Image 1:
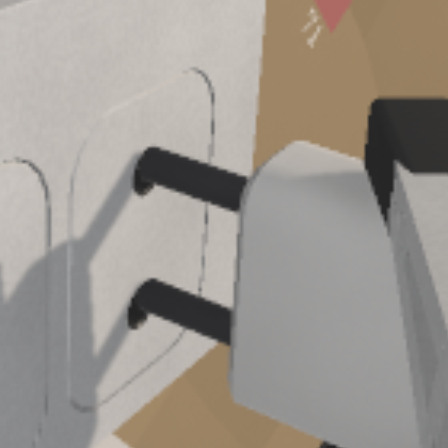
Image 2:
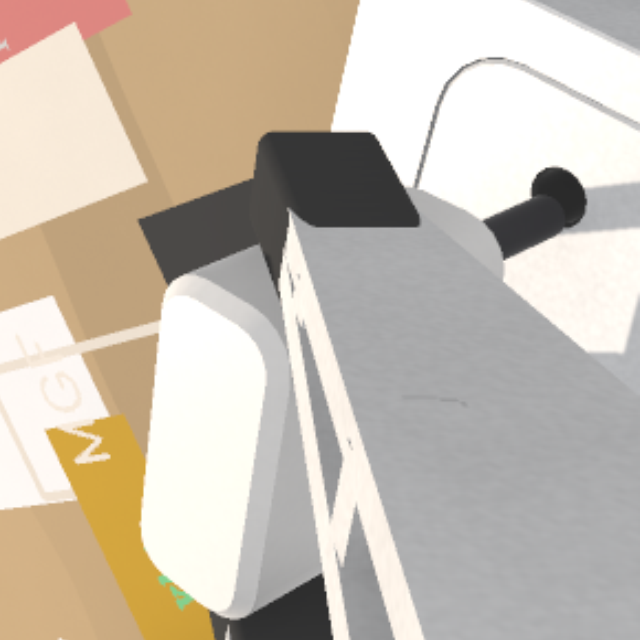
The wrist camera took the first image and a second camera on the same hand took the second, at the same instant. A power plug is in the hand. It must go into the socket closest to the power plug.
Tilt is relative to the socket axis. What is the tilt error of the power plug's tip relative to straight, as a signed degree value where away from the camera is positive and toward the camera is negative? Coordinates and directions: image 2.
+2°

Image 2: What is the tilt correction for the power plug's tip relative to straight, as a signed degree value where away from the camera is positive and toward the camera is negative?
-2°

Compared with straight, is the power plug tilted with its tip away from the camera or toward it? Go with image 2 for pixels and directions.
It's tilted with its tip away from the camera.

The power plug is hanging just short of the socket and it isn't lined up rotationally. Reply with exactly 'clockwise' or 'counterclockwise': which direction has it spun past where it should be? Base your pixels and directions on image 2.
counterclockwise

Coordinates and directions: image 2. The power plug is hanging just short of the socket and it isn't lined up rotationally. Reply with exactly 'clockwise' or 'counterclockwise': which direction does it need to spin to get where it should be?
clockwise

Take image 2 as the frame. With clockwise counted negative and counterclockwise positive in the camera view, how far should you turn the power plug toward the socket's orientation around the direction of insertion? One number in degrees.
-5°

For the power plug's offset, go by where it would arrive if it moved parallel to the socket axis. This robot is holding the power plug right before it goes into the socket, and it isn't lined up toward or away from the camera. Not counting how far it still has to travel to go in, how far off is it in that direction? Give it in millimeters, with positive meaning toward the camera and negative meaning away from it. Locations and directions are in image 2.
-1.3 mm

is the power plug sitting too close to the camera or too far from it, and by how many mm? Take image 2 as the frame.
too far from the camera, 1.3 mm

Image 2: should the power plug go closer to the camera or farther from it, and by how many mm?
closer to the camera, 1.3 mm

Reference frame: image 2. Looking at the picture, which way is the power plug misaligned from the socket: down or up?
Down

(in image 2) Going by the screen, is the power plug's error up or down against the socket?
The error is down on the screen.
